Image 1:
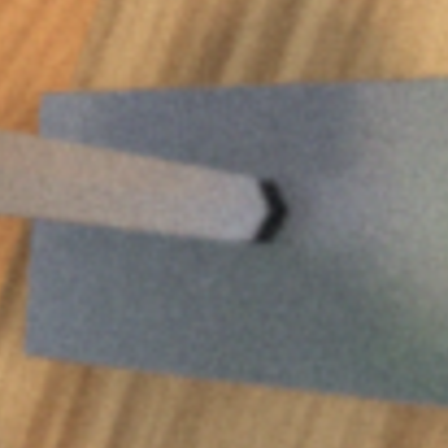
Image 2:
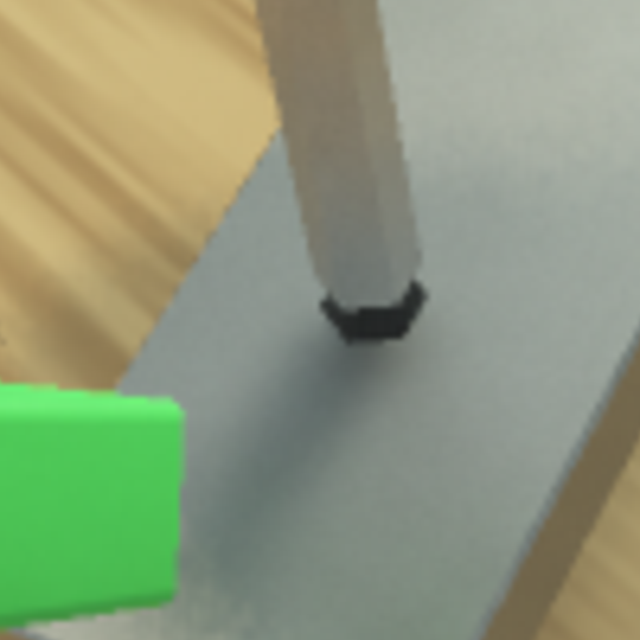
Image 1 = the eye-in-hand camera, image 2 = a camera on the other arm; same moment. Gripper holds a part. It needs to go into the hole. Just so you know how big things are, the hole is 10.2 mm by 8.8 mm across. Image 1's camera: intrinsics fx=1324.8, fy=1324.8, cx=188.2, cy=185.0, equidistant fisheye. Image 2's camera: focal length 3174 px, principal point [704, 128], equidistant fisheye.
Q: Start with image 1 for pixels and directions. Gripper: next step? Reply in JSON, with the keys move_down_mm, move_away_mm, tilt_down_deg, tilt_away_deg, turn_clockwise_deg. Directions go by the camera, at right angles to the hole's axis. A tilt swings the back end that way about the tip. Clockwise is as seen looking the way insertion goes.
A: {"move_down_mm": -0.1, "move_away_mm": 0.1, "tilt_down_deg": 1, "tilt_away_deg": 1, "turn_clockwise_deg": 0}
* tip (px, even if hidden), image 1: [239, 209]
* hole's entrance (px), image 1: [257, 211]
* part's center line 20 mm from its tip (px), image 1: [149, 196]
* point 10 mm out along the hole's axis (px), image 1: [215, 206]
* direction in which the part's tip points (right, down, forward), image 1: [0.58, 0.10, 0.81]
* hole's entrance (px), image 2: [373, 301]
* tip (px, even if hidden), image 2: [369, 272]
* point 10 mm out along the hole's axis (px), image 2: [361, 238]
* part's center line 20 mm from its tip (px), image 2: [342, 136]
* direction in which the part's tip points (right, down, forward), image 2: [0.03, 0.62, 0.79]
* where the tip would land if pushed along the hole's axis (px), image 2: [374, 301]
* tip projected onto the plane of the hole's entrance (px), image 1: [258, 212]
